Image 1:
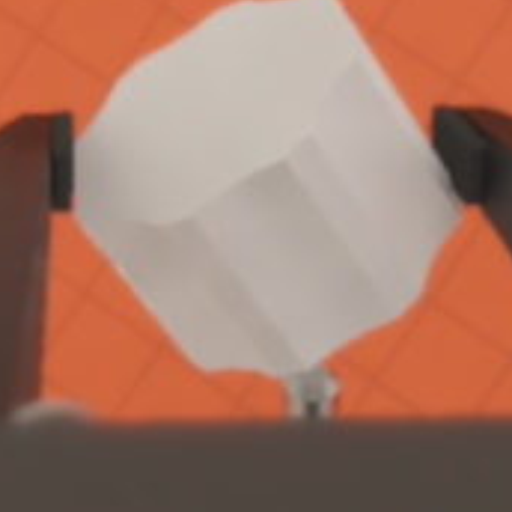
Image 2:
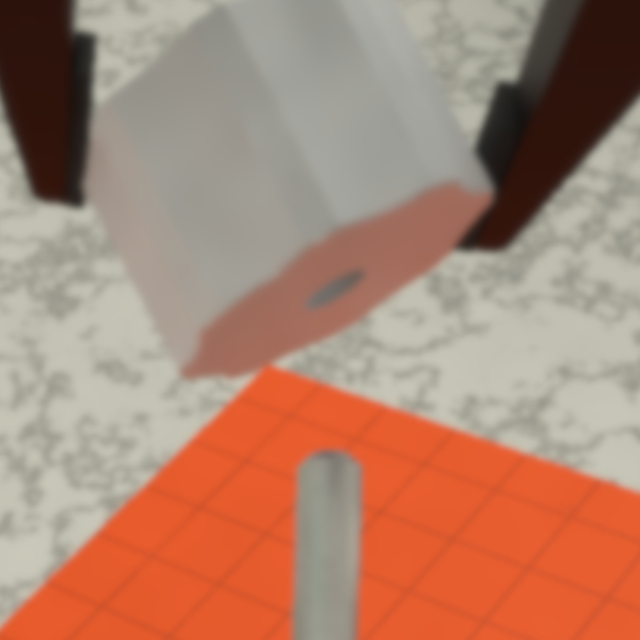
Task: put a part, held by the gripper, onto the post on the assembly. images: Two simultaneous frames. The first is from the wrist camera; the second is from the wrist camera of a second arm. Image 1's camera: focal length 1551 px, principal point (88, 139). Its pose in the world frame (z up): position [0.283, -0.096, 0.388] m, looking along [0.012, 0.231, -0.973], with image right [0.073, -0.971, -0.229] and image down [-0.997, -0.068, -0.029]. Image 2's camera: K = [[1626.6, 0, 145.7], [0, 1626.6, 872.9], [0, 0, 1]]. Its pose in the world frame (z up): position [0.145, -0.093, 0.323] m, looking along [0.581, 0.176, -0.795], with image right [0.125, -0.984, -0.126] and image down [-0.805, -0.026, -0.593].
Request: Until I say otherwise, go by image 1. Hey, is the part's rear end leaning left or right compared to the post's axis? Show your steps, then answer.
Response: Leading end at (313, 254)
20 mm back along its center line: (208, 109)
If it were straight, that would be at (315, 78)
The difference has a component of 106.8 px left
At about 10.99 px/mm, that's 106.8 / 10.99 = 9.7 mm
Its rear end leans asin(9.7 / 20) = 29° that way, so its leading end points right
=> left
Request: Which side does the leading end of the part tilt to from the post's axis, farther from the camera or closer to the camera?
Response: farther
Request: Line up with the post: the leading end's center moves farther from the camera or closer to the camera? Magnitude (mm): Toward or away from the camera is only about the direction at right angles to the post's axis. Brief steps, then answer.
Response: Image 1: leading end at (313, 254), post at (311, 373)
Image 2: leading end at (335, 289), post at (330, 455)
Let g be the gap along the axis, d the offset away from image 1's camera, and s the offset to the right in image 1
s ≈ 0.0 mm
In image 1 it looks 11.5 mm out along the axis: 0.75 g + 0.66 d = 11.5
In image 2 it looks 14.6 mm out along the axis: 0.96 g - 0.28 d - 0.01 s = 14.6
Solving: g = 15.2 mm, d = 0.1 mm
=> closer, 0.1 mm
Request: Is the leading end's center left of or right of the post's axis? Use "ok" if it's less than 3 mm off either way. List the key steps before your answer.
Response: Leading end at (313, 254), post at (311, 373)
Gap along the axis ≈ 15.2 mm
Pushed straight on, it lands at (311, 372)
Its miss has a component of 0.1 px right
Scale that way ≈ 9.8 px/mm
Offset = 0.1 / 9.8 = 0.0 mm
=> ok
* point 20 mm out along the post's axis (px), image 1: (313, 214)
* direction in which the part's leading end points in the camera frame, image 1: [0.55, 0.70, 0.45]
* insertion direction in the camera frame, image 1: [0.07, 0.84, 0.54]
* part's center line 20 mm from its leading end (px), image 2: (233, 93)
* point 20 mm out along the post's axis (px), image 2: (336, 237)
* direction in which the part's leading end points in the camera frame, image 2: [0.46, 0.89, 0.00]
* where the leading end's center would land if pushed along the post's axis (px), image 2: (330, 455)
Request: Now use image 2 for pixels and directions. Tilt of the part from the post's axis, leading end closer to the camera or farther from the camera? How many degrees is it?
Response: farther, 6°
